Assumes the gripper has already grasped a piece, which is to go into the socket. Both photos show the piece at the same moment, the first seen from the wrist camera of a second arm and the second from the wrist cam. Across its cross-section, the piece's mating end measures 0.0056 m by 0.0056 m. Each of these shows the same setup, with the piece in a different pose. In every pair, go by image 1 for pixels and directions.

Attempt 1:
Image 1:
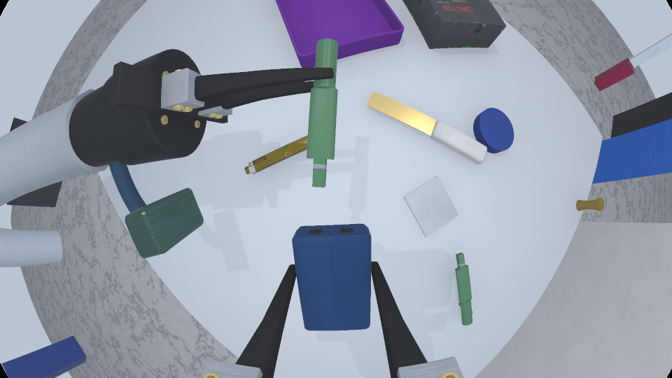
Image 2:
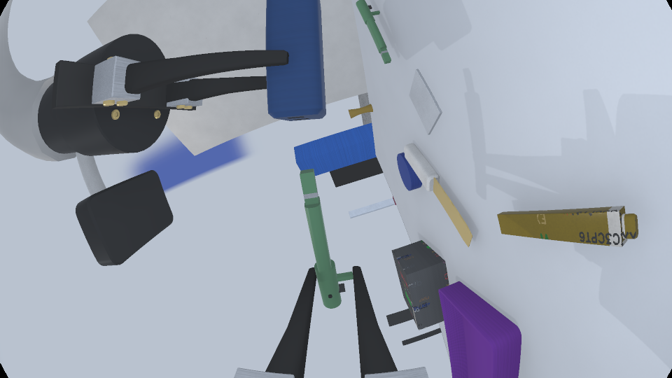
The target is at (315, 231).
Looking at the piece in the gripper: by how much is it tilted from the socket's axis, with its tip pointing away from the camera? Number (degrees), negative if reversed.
-4
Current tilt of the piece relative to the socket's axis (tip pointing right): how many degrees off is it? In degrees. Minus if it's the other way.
-6
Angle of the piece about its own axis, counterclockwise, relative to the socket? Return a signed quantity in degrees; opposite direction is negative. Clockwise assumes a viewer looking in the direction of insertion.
-4
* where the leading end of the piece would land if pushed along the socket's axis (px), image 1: (321, 229)

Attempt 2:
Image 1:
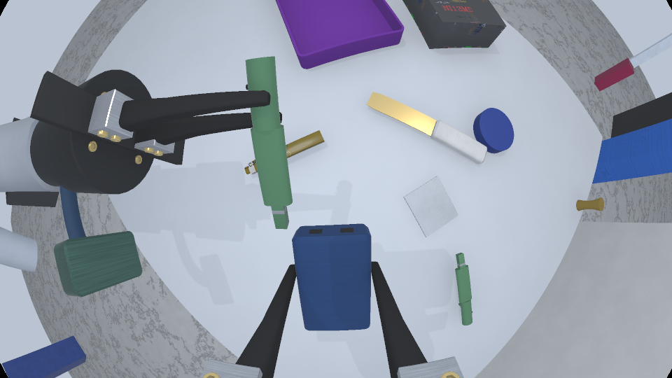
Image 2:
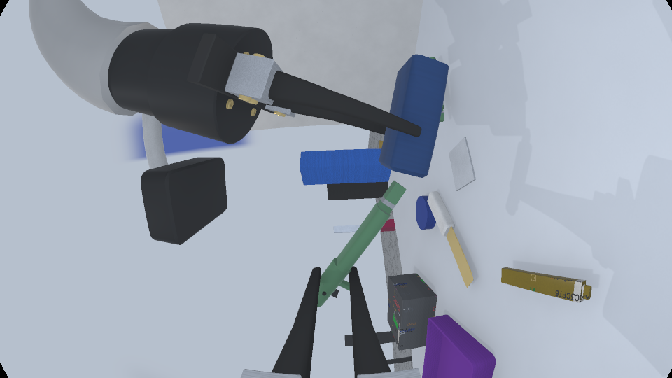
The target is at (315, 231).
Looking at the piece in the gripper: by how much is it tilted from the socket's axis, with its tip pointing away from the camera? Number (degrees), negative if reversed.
20
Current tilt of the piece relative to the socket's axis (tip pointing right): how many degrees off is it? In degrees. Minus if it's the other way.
2
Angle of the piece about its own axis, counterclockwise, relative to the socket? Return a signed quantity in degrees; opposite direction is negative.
0
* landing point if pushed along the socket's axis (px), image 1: (283, 234)

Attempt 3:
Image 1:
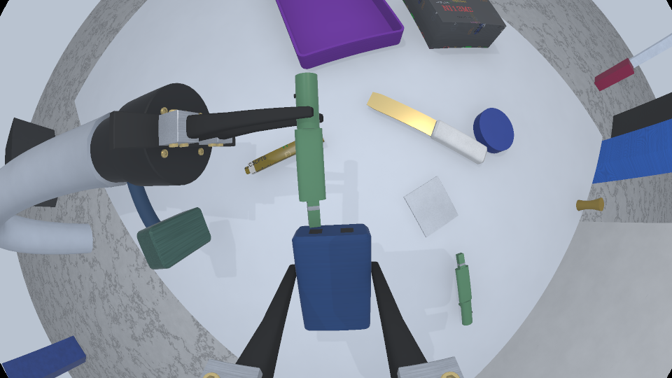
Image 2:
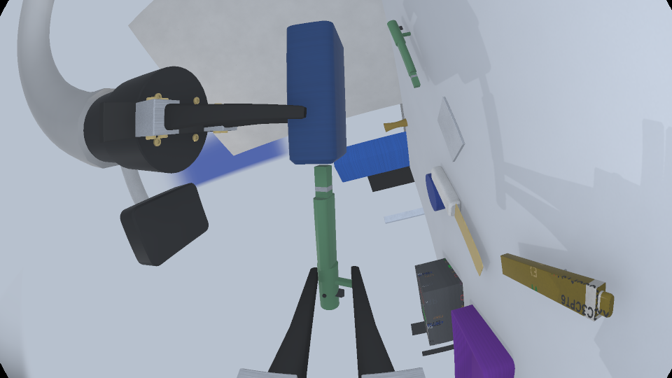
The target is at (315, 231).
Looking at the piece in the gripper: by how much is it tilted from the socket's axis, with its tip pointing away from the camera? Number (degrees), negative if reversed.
0
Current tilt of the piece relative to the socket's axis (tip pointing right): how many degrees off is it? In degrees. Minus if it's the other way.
0
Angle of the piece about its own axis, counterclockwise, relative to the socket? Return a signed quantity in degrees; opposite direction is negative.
13
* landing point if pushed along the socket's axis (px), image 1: (314, 229)

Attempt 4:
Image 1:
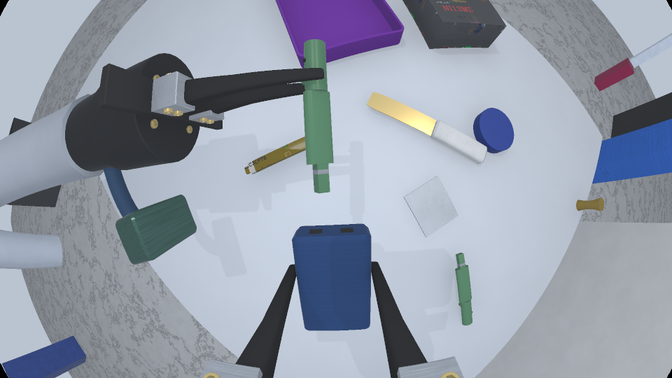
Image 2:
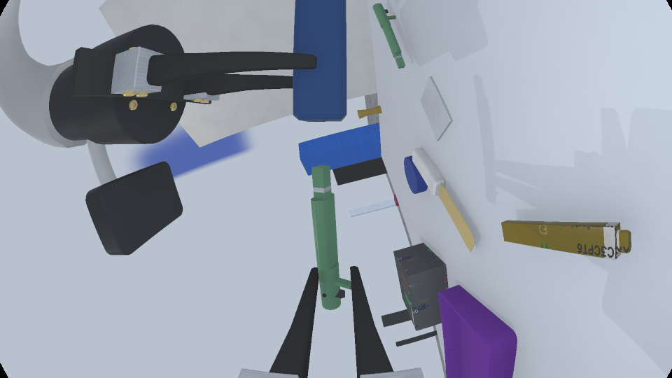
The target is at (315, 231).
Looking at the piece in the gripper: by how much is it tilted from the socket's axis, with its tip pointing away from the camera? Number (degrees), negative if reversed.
-3
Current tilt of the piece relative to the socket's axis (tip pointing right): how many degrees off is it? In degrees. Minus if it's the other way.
0
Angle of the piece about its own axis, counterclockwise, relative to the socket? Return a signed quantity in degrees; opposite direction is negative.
30
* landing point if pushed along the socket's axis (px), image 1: (324, 230)

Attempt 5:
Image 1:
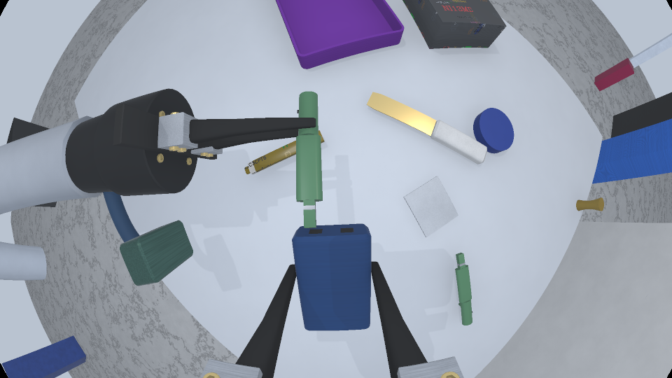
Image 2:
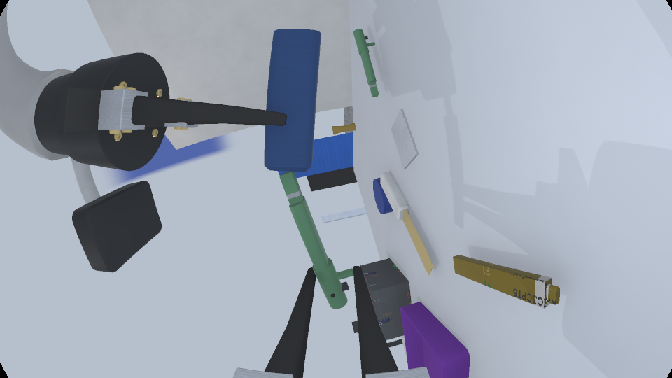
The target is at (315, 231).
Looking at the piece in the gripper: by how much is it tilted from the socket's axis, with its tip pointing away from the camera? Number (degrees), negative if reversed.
-21
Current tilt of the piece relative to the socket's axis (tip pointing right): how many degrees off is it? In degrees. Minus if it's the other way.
-3
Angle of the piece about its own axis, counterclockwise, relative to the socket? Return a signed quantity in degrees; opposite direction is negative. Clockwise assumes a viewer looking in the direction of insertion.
3
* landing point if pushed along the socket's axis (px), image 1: (310, 231)

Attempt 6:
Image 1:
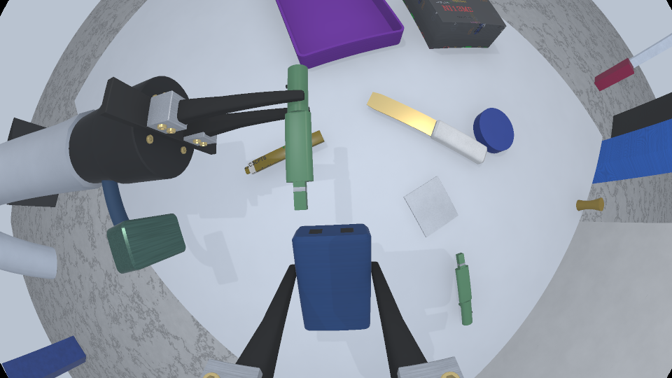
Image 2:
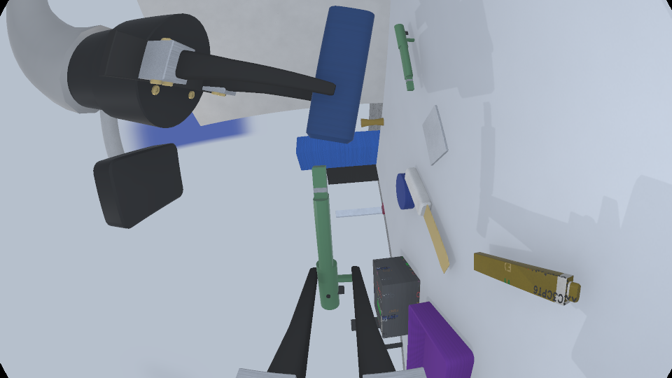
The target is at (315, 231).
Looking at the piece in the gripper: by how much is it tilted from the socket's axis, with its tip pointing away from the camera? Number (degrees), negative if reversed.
-12
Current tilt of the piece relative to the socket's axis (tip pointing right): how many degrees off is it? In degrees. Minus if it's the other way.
-1
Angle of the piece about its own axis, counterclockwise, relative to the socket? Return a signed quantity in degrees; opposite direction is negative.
0
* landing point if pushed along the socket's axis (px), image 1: (303, 232)
